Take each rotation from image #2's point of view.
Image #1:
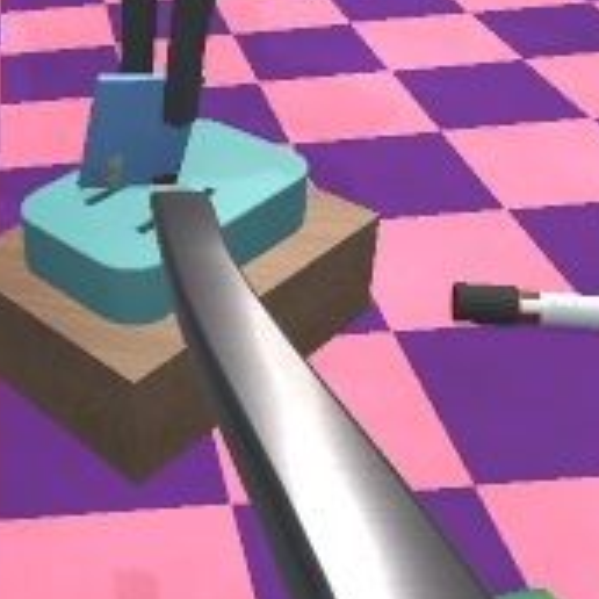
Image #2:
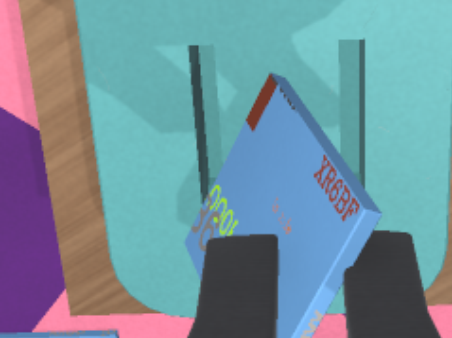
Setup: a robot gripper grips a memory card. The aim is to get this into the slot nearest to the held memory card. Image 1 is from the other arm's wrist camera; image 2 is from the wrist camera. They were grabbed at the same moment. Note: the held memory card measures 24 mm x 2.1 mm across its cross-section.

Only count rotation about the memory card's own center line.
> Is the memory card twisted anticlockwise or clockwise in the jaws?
clockwise
